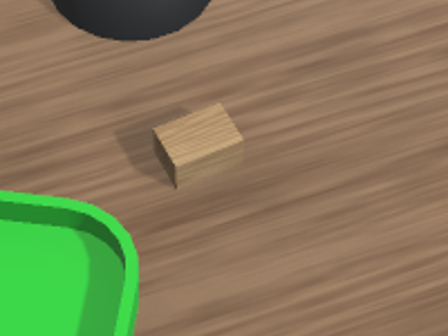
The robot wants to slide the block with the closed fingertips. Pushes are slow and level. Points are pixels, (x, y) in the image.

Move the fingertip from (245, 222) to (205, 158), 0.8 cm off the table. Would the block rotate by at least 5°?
No
